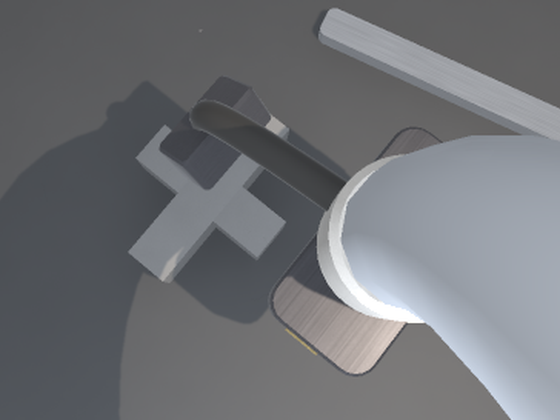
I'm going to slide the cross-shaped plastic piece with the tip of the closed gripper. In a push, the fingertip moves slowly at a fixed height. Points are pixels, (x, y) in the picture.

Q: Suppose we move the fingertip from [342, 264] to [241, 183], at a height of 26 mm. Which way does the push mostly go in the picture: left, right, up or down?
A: left

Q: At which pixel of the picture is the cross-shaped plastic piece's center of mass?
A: [211, 194]

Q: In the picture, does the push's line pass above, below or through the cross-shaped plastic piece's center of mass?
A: Above it

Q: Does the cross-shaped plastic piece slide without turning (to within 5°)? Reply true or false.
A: false
